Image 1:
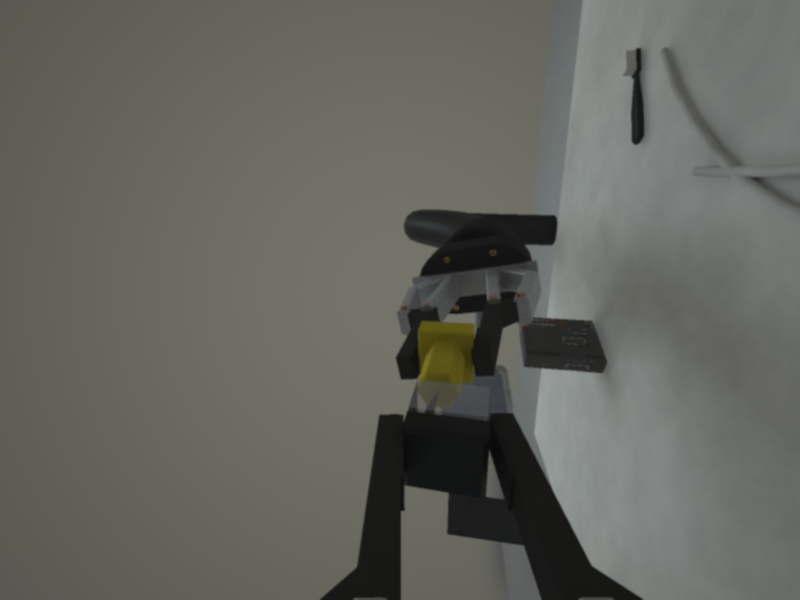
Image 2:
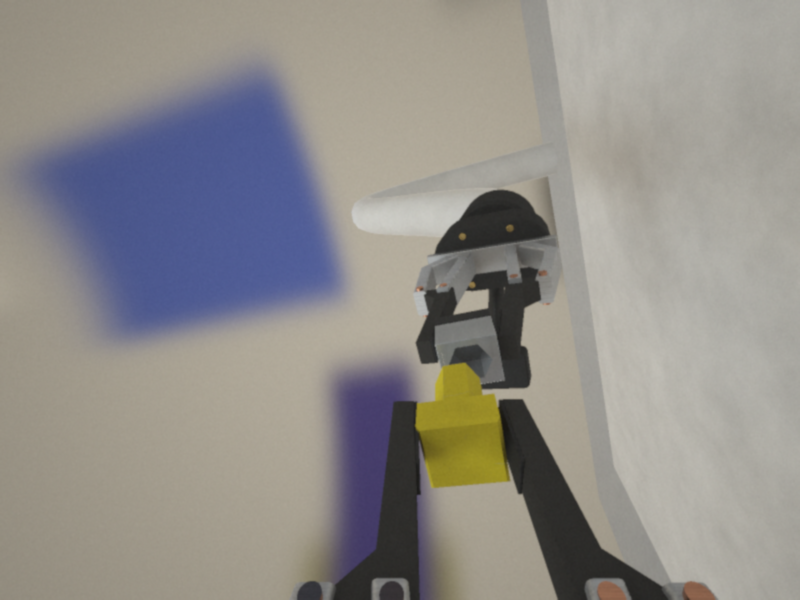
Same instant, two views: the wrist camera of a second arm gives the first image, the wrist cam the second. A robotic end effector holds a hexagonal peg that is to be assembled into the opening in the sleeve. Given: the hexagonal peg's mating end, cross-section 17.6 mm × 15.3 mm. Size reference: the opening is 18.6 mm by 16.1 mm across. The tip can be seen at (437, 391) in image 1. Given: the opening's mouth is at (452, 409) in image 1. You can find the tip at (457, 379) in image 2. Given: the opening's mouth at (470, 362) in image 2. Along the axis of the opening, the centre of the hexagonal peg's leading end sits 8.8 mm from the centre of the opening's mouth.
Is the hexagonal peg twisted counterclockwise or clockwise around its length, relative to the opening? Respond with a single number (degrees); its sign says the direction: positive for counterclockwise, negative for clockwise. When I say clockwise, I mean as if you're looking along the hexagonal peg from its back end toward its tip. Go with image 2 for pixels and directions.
-2
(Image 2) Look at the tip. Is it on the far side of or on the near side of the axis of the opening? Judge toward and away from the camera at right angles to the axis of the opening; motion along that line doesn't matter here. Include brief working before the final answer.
Tip at (457, 379), opening at (470, 362)
Gap along the axis ≈ 8.8 mm
Pushed straight in, it lands at (455, 367)
Its miss has a component of 3.1 px to the far side
Scale that way ≈ 2.07 px/mm
Offset = 3.1 / 2.07 = 1.5 mm
So: Far side
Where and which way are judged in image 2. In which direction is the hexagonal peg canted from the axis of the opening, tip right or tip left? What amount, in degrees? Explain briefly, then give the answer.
Tip at (457, 379)
30 mm back along its center line: (461, 432)
If it were straight, that would be at (461, 432)
The difference has a component of 0.0 px left
At about 3.1 px/mm, that's 0.0 / 3.1 = 0.0 mm
Its back end leans asin(0.0 / 30) = 0° that way
So: 0°
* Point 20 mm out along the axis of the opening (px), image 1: (456, 380)
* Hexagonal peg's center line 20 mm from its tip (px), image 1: (443, 366)
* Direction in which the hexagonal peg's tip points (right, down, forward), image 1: [-0.23, 0.31, -0.92]
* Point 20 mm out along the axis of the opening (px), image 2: (474, 391)
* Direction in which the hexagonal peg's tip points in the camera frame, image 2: [0.10, -0.36, 0.93]
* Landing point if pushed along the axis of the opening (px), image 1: (434, 405)
